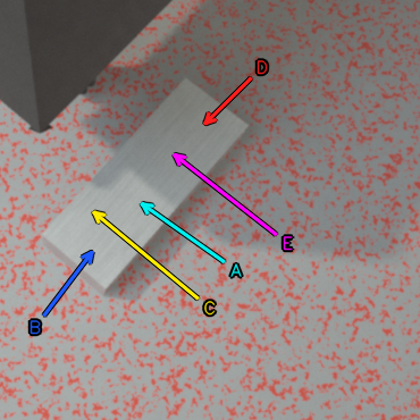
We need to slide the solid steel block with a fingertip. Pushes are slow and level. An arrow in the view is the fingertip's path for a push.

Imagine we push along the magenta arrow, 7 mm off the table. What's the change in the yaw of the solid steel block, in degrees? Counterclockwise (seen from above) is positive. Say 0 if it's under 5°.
26
